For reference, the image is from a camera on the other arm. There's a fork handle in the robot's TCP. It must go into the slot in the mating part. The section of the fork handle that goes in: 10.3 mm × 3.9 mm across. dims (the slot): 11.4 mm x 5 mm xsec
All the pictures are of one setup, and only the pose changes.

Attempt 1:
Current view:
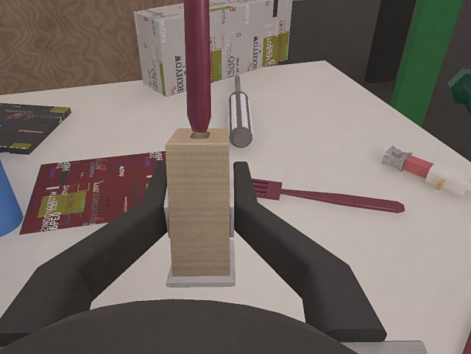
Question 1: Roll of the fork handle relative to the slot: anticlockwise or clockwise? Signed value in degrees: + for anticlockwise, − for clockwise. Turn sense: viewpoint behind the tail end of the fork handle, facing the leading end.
26

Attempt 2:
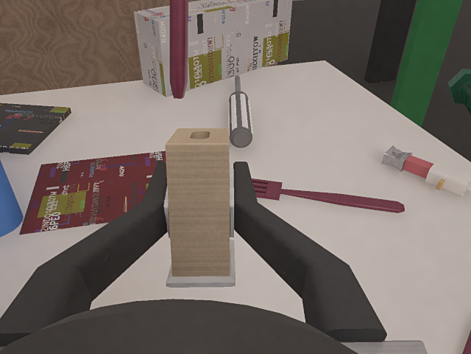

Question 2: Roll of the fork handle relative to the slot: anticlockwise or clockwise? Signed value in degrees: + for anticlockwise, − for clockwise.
0

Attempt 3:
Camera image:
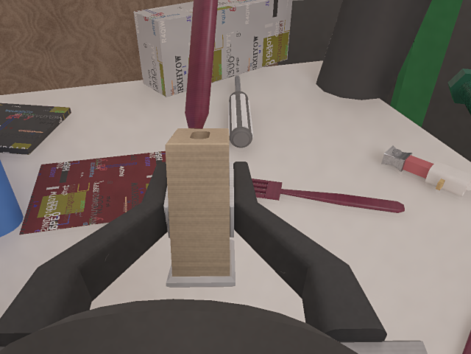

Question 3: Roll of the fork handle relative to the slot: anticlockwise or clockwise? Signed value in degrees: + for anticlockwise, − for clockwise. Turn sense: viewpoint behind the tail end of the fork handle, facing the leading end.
27

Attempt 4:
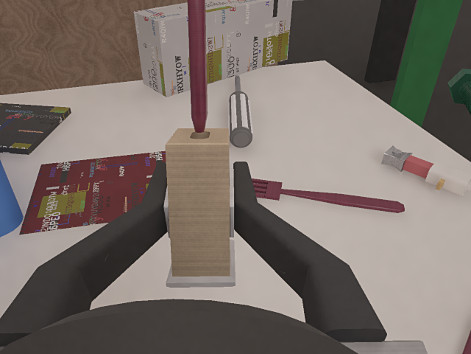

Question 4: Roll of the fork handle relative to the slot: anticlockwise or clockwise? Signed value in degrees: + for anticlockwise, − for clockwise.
0

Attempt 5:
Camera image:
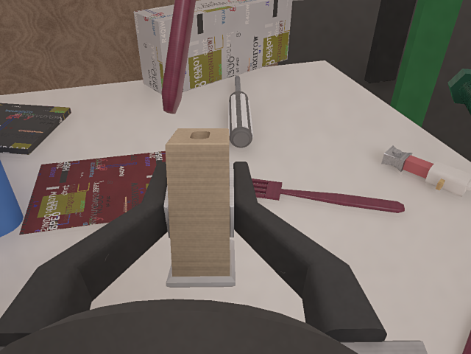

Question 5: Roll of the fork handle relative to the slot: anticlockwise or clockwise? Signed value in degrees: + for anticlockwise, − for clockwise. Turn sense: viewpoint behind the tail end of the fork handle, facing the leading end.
-3

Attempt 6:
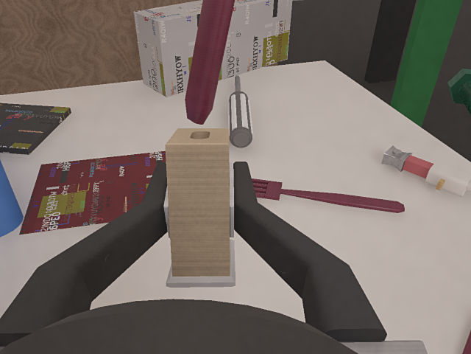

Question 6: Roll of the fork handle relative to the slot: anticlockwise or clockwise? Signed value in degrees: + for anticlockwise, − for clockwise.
28

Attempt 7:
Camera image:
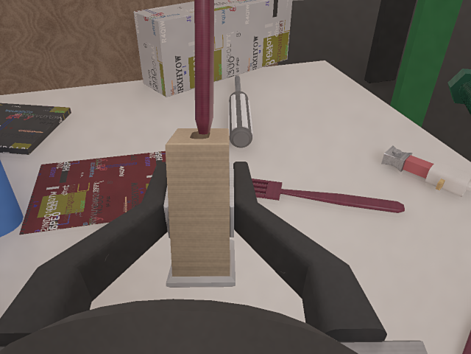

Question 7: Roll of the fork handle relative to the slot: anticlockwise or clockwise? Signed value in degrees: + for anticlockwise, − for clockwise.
-6
